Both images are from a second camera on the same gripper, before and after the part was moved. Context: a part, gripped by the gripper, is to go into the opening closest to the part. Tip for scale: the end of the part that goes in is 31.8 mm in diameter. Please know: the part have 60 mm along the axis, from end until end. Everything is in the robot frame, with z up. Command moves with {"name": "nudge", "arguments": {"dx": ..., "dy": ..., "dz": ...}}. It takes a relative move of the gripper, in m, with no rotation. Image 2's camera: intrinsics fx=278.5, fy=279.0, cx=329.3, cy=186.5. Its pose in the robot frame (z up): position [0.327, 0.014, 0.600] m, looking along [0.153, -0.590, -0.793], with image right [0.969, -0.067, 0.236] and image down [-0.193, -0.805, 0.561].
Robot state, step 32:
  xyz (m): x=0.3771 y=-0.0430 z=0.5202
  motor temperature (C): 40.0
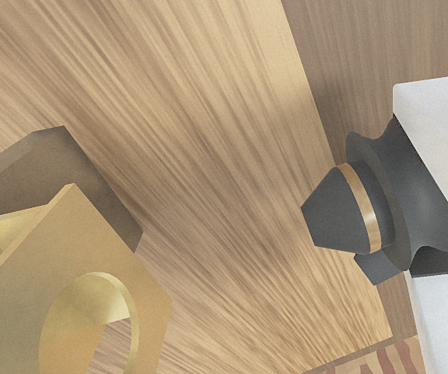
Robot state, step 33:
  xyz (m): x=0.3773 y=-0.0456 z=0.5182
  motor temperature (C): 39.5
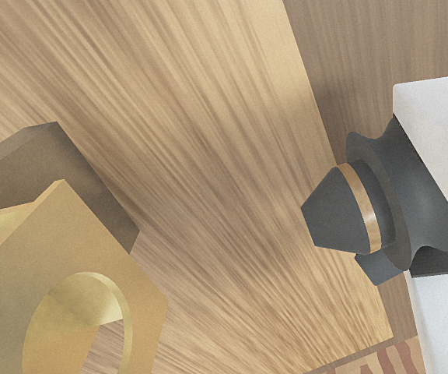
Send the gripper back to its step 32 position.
{"name": "nudge", "arguments": {"dx": -0.0002, "dy": 0.0026, "dz": 0.0020}}
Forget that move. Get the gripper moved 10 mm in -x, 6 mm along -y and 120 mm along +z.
{"name": "nudge", "arguments": {"dx": -0.0100, "dy": -0.0060, "dz": 0.1200}}
